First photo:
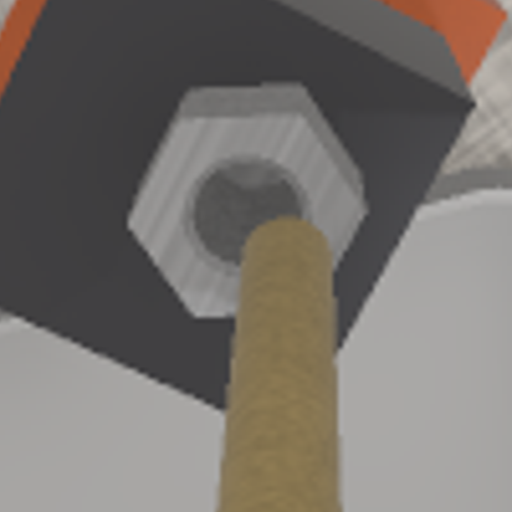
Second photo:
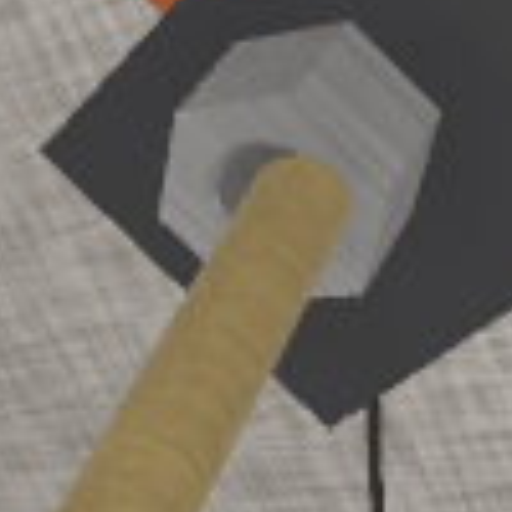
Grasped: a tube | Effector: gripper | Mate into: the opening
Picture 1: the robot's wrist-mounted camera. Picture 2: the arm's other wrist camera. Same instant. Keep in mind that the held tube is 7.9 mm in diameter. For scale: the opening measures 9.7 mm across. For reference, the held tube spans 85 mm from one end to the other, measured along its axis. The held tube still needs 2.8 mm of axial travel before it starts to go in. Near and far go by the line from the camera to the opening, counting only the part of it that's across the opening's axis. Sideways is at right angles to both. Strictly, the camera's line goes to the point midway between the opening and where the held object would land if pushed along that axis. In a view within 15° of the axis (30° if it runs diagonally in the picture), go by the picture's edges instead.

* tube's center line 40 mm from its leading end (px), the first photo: (279, 490)
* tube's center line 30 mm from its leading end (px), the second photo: (164, 448)
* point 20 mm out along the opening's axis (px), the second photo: (167, 345)

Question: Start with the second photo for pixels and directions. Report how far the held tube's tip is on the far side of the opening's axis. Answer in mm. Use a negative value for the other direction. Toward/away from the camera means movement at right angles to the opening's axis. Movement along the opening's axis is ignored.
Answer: -4.3

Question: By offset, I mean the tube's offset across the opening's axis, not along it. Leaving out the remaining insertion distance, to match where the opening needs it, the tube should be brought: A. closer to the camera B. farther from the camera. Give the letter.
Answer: B
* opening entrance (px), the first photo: (246, 217)
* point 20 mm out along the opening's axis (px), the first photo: (238, 292)
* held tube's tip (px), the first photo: (287, 259)
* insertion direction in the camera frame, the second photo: [0.46, -0.59, 0.66]
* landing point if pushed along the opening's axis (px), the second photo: (314, 182)
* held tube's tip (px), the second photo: (301, 200)

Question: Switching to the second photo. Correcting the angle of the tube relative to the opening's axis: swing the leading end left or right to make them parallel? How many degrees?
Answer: right, 4 deg

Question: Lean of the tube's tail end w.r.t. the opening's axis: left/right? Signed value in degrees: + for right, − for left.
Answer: 4
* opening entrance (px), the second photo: (269, 204)
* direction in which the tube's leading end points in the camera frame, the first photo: [-0.06, -0.37, 0.93]

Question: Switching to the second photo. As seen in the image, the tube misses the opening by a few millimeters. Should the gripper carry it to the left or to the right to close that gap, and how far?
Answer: To the left, 1.9 mm

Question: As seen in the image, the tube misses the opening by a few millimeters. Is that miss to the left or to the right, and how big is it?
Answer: To the right, 1.9 mm
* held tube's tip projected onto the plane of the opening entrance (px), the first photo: (287, 249)

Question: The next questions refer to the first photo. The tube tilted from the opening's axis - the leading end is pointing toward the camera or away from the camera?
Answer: toward
